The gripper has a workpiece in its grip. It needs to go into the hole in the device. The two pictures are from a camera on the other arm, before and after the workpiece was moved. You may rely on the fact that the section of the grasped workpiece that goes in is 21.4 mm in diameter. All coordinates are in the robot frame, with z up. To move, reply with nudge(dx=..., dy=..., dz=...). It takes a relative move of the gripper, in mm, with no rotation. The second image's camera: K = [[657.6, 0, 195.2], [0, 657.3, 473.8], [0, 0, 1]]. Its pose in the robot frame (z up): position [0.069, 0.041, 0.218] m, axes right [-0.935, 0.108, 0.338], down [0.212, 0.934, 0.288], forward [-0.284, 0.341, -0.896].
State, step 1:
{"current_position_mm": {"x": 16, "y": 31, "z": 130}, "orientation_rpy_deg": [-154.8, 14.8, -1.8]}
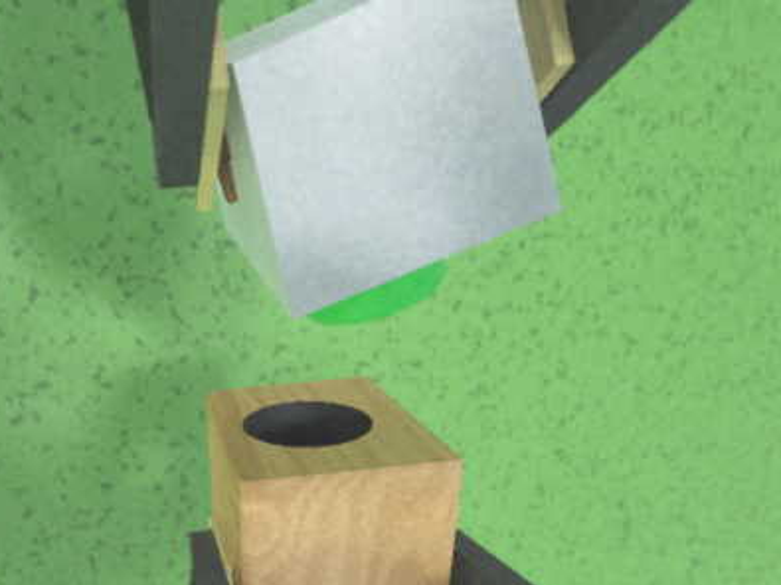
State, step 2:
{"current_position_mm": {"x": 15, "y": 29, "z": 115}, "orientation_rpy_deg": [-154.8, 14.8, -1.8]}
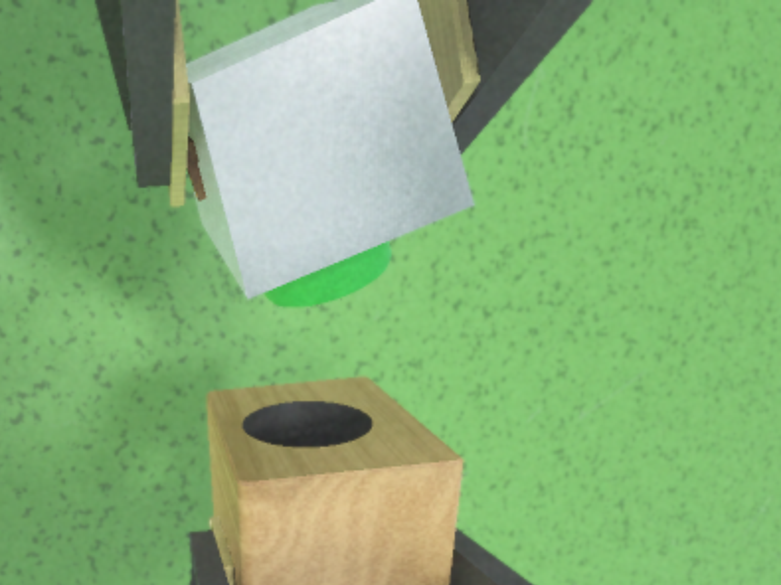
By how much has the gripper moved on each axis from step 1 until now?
{"x": -1, "y": -2, "z": -15}
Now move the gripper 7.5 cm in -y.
nudge(dx=0, dy=-75, dz=0)
